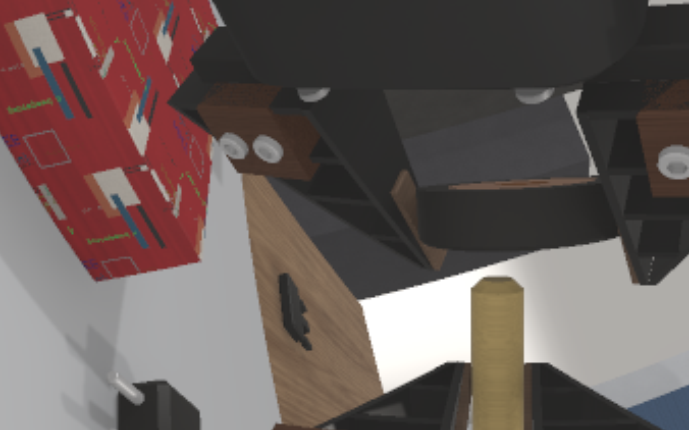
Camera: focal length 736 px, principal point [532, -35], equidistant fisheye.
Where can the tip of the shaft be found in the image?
[497, 278]
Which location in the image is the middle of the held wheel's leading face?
[525, 236]
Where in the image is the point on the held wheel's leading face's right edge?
[630, 228]
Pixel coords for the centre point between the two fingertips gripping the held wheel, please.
[535, 267]
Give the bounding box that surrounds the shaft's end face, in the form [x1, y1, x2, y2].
[481, 275, 513, 282]
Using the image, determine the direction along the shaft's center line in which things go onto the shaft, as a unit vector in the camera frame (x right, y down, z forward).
[0.00, 0.98, -0.22]
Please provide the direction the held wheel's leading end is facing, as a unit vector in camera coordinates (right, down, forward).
[0.06, 0.97, -0.24]
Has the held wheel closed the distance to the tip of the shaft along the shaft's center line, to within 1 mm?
no
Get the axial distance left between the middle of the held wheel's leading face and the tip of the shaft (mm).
8 mm
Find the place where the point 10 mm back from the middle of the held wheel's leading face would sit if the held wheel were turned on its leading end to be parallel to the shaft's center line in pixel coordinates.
[525, 184]
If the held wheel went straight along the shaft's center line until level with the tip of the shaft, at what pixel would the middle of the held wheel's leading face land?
[525, 276]
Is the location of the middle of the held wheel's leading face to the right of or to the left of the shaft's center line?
right
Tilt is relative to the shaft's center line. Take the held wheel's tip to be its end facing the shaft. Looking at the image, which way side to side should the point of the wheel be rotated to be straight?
Left
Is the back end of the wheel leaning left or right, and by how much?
Left, 3°
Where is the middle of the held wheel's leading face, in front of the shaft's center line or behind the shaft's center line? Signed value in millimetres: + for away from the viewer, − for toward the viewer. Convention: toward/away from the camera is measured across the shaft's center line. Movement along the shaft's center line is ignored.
2
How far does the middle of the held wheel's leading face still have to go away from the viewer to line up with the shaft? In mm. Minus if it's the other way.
-2
